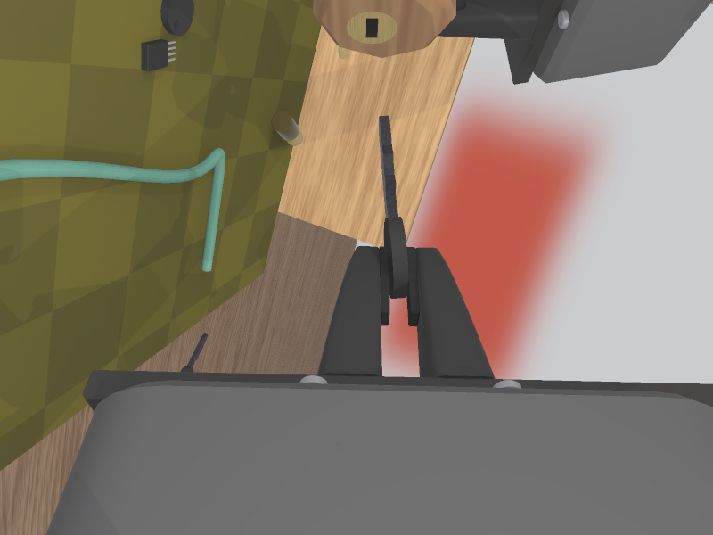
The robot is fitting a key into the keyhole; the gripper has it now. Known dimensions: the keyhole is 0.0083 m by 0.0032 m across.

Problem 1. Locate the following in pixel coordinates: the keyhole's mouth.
(372, 28)
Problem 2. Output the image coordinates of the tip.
(383, 117)
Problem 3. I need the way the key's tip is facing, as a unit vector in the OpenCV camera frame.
[-0.07, -0.99, 0.10]
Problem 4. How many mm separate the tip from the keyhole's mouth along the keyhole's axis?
26.1 mm
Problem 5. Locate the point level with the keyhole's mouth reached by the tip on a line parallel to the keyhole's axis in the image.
(385, 28)
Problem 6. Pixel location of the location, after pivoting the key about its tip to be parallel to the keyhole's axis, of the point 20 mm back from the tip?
(382, 190)
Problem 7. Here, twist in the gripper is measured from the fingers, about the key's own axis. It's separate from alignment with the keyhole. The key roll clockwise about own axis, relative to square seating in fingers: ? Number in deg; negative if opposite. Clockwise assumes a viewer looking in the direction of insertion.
+2
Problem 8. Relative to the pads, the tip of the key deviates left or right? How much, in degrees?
5 degrees left
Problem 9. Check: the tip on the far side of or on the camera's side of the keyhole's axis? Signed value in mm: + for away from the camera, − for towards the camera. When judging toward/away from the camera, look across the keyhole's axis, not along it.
0.0
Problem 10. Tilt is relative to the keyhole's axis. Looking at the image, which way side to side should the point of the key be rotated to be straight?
Right
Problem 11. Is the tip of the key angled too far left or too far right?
Too far left
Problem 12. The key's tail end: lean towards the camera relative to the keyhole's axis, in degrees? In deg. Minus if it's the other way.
-5
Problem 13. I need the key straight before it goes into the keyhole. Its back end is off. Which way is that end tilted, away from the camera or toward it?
Away from the camera.
